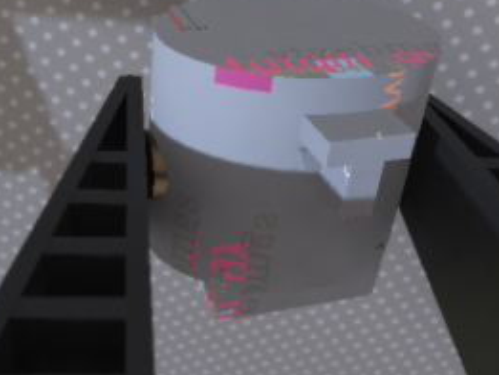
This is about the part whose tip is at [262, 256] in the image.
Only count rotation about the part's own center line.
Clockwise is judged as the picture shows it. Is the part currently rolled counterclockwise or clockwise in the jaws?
counterclockwise
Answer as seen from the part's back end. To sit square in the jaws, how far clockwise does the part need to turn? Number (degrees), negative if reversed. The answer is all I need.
13
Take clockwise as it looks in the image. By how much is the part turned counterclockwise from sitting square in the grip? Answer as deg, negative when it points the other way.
13
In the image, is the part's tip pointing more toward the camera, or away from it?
away
